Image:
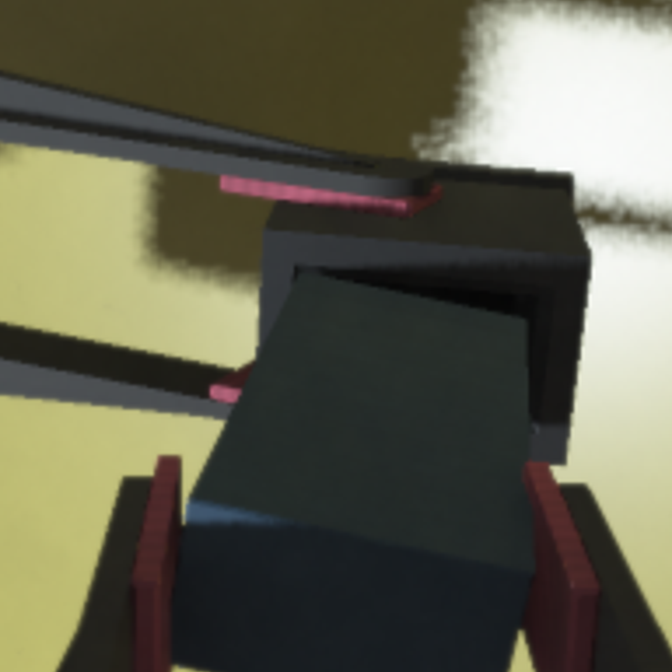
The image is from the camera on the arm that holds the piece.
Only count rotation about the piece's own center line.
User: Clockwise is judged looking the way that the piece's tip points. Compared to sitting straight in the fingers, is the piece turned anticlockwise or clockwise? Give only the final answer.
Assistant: clockwise

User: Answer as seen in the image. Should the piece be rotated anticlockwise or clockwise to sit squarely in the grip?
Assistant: anticlockwise

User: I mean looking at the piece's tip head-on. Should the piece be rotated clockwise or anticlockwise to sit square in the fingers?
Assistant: clockwise

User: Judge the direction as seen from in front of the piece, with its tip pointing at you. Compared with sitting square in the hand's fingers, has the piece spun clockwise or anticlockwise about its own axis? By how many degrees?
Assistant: anticlockwise, 9°
